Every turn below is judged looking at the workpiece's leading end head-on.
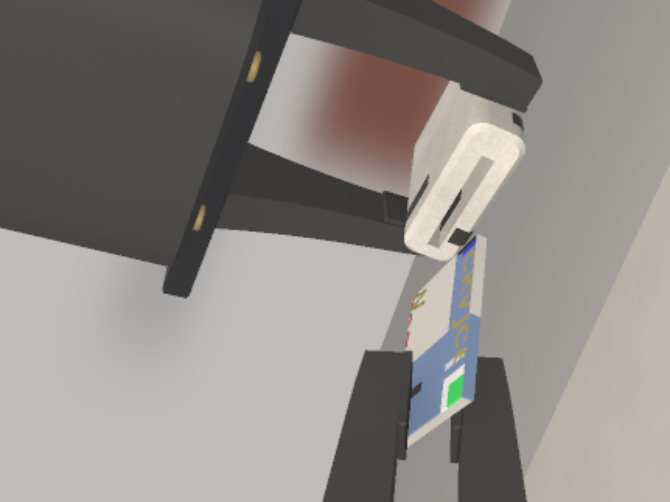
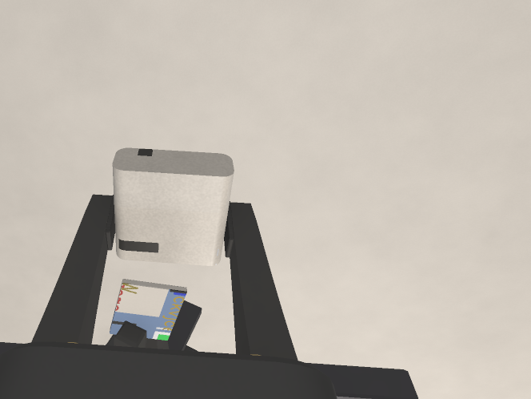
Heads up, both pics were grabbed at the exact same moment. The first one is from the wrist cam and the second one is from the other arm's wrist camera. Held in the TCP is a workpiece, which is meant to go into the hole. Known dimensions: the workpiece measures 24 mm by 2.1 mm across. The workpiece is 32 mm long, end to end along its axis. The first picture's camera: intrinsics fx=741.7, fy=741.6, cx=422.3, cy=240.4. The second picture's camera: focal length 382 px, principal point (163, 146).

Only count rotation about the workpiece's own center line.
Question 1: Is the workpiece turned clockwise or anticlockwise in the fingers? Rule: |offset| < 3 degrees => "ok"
anticlockwise

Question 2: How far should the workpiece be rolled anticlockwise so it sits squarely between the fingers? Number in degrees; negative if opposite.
-27

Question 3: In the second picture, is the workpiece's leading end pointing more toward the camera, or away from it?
toward
